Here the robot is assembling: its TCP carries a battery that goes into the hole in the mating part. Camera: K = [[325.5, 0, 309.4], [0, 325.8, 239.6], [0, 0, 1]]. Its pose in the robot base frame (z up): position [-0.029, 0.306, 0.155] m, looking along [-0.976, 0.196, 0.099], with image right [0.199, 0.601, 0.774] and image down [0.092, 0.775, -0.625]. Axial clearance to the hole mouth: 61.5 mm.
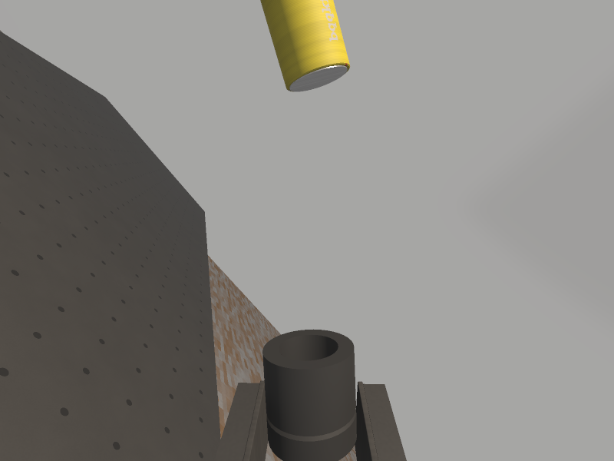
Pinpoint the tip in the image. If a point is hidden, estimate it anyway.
(318, 79)
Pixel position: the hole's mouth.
(308, 346)
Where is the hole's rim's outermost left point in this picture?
(278, 347)
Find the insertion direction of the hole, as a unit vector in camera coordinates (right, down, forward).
[0.04, 0.99, 0.10]
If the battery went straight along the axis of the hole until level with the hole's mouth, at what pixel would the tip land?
(329, 354)
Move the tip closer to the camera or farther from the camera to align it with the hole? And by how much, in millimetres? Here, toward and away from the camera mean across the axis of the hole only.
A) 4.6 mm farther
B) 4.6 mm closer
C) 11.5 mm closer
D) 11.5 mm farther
A
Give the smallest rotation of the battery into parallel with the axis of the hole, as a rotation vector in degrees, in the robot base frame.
[-15, -1, -2]
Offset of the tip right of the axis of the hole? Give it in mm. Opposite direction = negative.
5.0
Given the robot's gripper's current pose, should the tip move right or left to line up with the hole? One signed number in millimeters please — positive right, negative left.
-5.0
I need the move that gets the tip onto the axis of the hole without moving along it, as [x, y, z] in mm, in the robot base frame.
[-5.5, -2.3, -3.2]
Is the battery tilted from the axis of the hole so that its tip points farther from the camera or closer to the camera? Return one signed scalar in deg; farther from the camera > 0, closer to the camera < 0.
6
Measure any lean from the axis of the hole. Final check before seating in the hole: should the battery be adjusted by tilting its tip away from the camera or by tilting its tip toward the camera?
It should be adjusted by tilting its tip 6° toward the camera.
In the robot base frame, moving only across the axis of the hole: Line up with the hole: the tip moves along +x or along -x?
-x
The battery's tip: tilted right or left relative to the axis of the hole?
Right
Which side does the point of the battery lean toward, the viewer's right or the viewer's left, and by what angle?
The viewer's right, 14°
